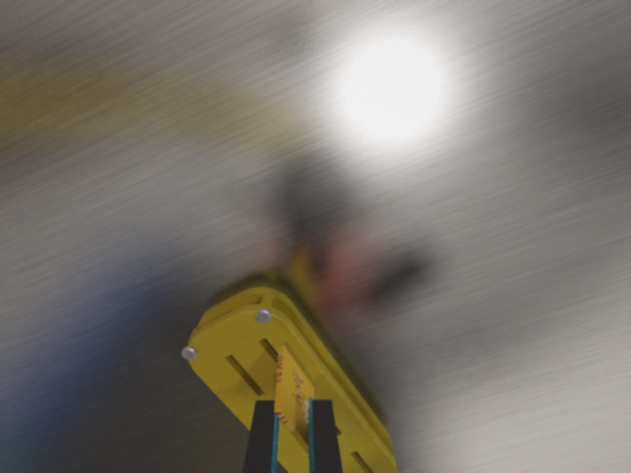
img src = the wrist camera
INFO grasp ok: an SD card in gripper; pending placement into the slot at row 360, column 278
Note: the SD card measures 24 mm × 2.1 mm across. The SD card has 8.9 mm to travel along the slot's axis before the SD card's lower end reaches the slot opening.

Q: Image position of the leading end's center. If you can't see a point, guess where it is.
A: x=296, y=367
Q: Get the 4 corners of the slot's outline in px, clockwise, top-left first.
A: x=258, y=341, x=265, y=337, x=298, y=378, x=291, y=381
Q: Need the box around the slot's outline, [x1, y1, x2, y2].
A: [258, 337, 298, 381]
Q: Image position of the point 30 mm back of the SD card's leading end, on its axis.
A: x=296, y=430
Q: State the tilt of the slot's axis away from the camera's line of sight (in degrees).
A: 42°
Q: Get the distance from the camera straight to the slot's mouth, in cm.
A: 17.5 cm
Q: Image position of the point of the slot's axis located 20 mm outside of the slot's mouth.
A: x=273, y=397
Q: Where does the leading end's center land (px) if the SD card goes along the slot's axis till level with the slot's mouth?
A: x=297, y=352
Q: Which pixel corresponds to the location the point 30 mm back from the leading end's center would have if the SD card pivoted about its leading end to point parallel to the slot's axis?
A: x=292, y=433
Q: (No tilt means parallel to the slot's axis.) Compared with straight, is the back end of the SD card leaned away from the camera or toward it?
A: Toward the camera
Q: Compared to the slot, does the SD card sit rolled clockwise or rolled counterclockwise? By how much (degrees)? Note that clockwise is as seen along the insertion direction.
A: clockwise, 2°
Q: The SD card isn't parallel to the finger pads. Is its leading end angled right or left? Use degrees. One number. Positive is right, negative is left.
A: 0
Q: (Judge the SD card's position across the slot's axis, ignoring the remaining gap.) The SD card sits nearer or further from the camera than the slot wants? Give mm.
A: Nearer, 5.4 mm.
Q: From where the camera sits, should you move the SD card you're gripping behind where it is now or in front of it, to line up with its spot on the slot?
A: Behind
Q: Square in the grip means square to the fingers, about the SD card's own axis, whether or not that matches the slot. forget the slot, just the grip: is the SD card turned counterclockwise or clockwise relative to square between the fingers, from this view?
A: counterclockwise
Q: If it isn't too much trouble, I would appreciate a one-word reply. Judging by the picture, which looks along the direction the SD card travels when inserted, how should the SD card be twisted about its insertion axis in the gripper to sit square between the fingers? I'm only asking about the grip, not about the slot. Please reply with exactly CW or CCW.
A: CW
